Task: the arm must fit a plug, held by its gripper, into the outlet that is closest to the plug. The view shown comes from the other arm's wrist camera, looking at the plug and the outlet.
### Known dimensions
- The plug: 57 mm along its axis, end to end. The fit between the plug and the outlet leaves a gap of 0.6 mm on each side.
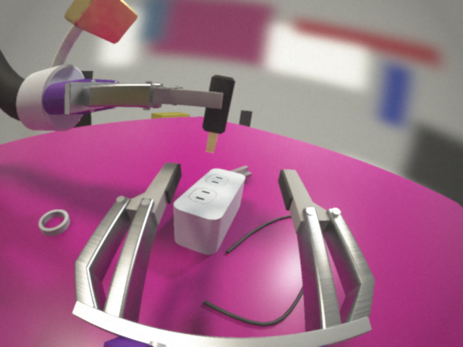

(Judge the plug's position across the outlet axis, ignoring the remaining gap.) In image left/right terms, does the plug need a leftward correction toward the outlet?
Yes
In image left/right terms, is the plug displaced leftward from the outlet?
No
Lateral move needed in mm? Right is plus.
-2.7 mm
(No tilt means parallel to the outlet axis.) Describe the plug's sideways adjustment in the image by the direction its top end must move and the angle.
Left, 3°
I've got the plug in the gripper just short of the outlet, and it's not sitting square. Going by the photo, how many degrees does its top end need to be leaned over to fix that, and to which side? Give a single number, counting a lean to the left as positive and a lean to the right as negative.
3°
